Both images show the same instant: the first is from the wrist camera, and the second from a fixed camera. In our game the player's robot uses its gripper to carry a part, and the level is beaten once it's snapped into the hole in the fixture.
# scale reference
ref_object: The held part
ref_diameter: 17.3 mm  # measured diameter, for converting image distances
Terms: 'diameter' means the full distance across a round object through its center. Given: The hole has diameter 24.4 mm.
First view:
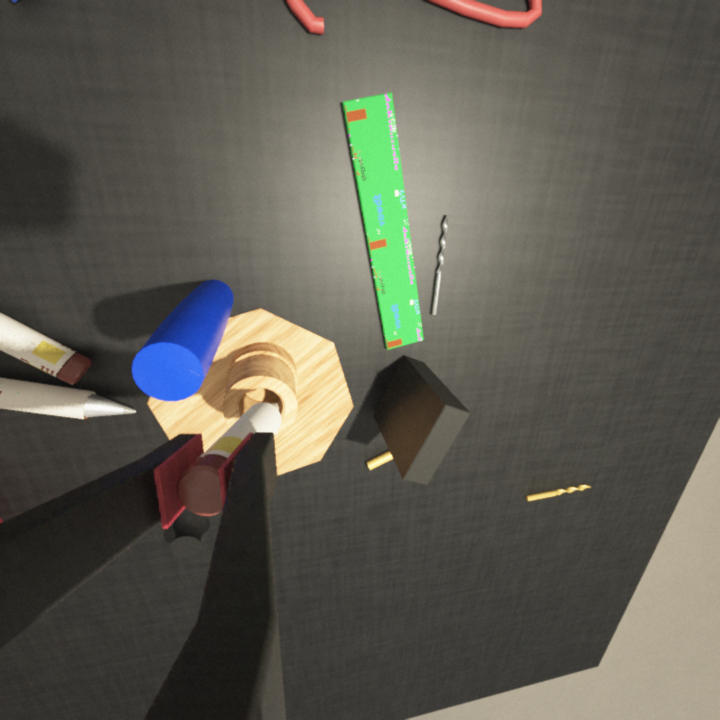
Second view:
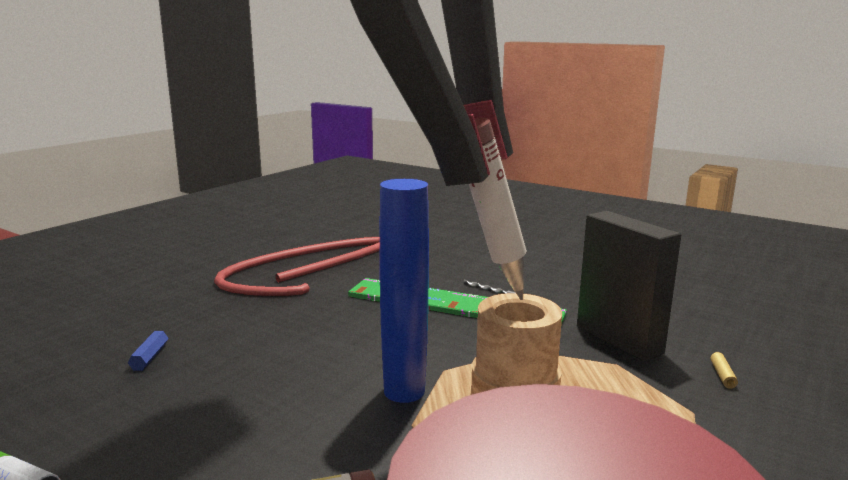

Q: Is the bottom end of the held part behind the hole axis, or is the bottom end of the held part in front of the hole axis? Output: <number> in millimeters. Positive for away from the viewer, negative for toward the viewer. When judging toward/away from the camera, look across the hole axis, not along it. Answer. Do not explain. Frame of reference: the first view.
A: -4
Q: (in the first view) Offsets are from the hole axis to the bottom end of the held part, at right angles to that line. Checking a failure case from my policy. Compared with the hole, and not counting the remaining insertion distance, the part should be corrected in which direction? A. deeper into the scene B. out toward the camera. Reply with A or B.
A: A
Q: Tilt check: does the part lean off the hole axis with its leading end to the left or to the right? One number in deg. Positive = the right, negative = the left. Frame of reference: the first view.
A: 14.5
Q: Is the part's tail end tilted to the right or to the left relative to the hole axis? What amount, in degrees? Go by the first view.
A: left, 14.5°
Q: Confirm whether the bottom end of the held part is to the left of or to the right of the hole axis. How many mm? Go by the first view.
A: right, 8 mm
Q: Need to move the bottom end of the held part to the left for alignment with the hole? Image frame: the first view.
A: yes
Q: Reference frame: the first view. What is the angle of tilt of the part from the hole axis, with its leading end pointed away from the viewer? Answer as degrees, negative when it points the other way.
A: 11.6
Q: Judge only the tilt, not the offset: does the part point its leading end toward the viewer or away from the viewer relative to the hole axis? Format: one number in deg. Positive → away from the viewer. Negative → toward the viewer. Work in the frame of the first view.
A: 11.6
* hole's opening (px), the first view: (260, 408)
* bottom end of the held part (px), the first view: (276, 403)
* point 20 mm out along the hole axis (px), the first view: (259, 428)
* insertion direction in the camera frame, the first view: [-0.21, -0.40, 0.89]
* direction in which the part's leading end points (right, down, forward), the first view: [0.02, -0.20, 0.98]
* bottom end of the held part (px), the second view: (521, 299)
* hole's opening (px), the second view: (519, 309)
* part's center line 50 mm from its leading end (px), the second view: (495, 209)
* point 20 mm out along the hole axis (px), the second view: (522, 271)
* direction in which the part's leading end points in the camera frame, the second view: [0.30, 0.88, 0.37]
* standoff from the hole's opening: 2 mm
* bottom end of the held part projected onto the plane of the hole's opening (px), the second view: (521, 302)
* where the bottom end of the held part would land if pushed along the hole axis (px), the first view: (276, 402)
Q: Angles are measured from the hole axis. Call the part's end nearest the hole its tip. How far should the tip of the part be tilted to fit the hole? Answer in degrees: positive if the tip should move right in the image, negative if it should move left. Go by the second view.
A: -17.1°
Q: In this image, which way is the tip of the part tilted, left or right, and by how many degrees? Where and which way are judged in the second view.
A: Right, 17.1 degrees
